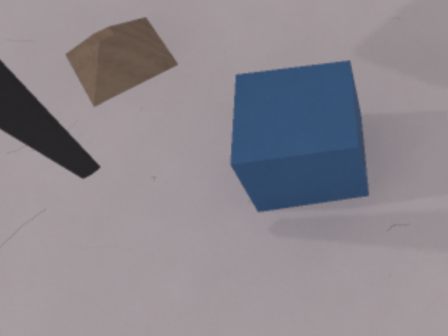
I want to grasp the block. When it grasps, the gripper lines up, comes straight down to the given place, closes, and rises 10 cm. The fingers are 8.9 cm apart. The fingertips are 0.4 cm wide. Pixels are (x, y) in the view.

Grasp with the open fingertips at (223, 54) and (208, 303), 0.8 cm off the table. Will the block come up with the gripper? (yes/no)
no
